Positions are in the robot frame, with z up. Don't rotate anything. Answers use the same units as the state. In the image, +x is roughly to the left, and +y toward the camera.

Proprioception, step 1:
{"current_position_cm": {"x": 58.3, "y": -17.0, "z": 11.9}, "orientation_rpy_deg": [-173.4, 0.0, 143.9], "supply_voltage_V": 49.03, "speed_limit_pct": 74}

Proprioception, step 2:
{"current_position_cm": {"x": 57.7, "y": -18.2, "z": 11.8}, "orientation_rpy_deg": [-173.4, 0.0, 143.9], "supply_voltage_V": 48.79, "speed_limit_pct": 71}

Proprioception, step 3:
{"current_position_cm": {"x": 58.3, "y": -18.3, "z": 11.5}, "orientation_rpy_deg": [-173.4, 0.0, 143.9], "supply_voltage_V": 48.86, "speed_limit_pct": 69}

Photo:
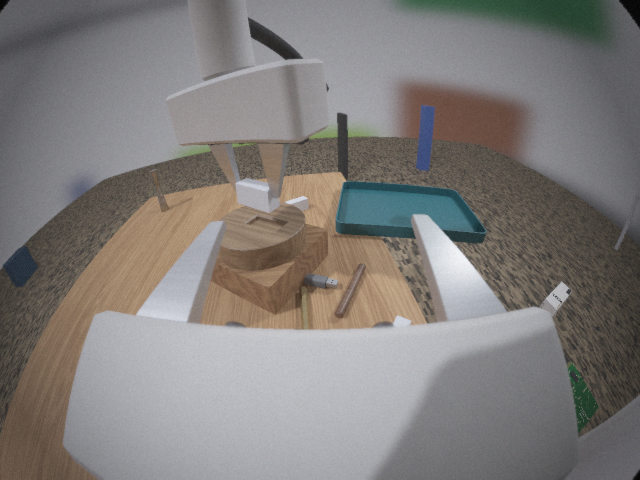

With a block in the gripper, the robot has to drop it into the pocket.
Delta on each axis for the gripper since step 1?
{"x": 0.0, "y": -1.3, "z": -0.4}
